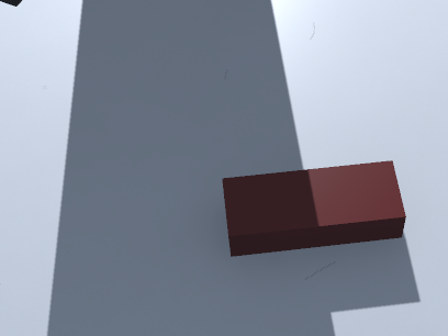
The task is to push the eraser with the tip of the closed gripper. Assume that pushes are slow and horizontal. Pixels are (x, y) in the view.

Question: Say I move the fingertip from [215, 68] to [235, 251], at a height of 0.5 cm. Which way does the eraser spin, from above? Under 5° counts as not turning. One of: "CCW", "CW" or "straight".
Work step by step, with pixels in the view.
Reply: In the view, it goes mostly down.
The center of mass is at [312, 208].
The push's line passes left of the center of mass.
Pushing down, left of the center of mass, turns it counterclockwise.
Answer: CCW
